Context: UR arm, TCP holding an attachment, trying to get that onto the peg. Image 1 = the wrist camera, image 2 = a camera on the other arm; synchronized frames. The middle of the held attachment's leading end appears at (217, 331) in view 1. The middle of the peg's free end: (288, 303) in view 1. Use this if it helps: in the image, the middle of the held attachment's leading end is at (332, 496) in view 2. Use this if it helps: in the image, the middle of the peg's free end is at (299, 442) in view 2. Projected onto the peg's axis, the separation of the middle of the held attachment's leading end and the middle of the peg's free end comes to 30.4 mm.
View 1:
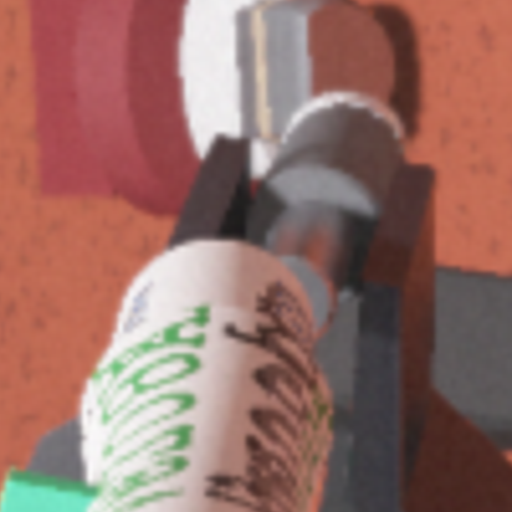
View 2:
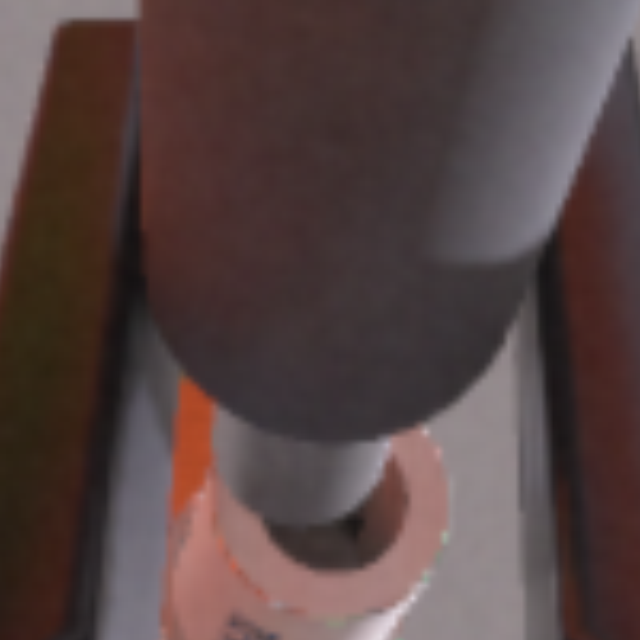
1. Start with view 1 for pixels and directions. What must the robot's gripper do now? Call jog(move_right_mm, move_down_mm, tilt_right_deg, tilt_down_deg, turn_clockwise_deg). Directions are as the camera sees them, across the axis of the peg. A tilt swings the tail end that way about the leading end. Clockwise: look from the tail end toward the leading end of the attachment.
jog(2.6, 5.0, -5, -3, 0)
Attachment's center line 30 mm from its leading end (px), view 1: (204, 465)
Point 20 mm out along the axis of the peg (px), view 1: (266, 359)
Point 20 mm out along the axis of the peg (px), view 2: (282, 533)
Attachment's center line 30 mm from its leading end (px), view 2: (267, 614)
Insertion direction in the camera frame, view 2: [0.08, -0.43, -0.90]
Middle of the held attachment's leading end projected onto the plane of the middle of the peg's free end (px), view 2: (368, 353)
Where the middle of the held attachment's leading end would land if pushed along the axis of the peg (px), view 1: (257, 250)
